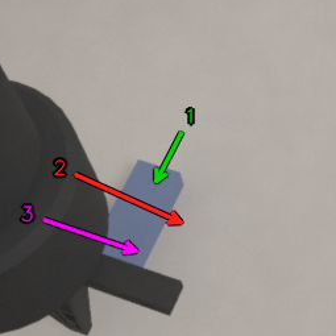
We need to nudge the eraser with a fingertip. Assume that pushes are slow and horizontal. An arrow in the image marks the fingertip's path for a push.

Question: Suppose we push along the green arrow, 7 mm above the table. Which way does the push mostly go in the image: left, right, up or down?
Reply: down

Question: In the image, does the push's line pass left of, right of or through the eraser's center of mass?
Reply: Through it

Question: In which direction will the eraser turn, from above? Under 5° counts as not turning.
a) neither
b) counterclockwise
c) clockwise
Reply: a
